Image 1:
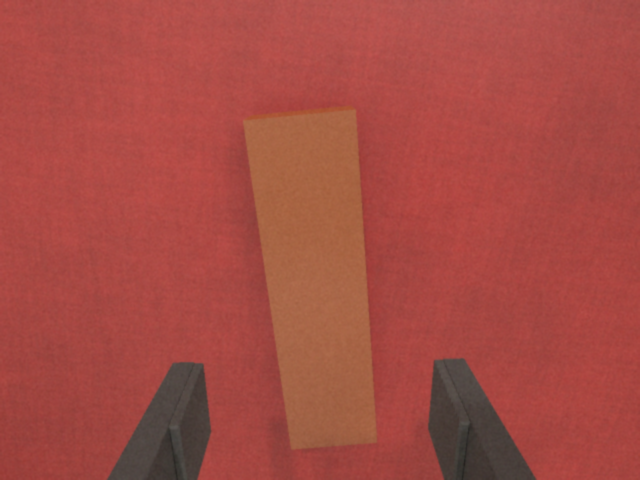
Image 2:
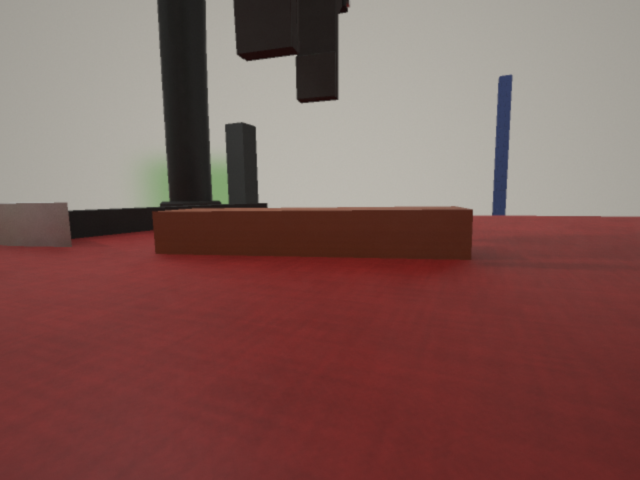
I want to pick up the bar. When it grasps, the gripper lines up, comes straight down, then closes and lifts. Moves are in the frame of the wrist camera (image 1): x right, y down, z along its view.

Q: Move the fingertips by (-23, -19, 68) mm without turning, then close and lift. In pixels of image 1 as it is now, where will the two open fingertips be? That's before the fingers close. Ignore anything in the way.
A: (192, 293) and (333, 291)

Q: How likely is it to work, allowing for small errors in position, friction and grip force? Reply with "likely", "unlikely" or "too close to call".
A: unlikely

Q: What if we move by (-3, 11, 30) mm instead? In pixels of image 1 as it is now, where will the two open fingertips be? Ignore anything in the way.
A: (222, 400) and (399, 397)

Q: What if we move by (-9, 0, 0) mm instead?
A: (171, 397) and (393, 394)

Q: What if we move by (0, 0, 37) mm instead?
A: (234, 359) and (403, 357)

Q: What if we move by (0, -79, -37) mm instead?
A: (155, 16) and (481, 13)

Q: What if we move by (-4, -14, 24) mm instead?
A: (214, 325) and (398, 322)

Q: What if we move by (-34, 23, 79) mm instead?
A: (172, 388) and (306, 386)

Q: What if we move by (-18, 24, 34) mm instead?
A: (177, 436) and (350, 433)

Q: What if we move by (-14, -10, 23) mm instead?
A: (179, 338) and (365, 336)
